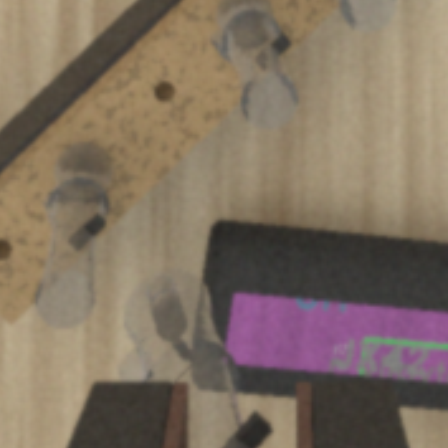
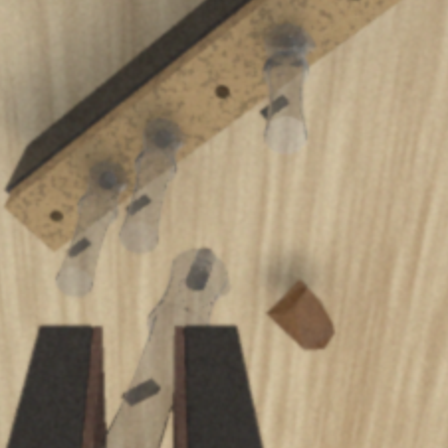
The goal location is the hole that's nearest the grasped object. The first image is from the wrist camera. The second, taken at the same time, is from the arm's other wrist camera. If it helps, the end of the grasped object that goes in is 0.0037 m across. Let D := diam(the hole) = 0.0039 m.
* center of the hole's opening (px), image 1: (164, 91)
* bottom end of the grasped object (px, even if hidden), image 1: (160, 289)
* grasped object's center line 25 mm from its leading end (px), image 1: (198, 410)
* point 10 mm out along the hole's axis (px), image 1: (165, 111)
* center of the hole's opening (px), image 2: (222, 91)
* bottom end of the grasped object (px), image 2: (206, 255)
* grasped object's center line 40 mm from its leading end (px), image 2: (145, 409)
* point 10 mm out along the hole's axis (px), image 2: (219, 110)
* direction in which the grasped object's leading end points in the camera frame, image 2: [0.25, -0.51, 0.82]
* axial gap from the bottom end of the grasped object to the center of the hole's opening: 69.3 mm
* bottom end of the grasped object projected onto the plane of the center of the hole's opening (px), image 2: (227, 89)
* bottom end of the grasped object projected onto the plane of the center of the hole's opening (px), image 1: (157, 96)
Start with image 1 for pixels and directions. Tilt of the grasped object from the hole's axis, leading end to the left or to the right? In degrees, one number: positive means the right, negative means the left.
-9
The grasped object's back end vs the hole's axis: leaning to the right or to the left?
right
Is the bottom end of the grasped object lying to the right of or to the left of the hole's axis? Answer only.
left
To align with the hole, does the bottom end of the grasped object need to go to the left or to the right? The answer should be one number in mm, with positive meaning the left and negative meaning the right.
-1.3
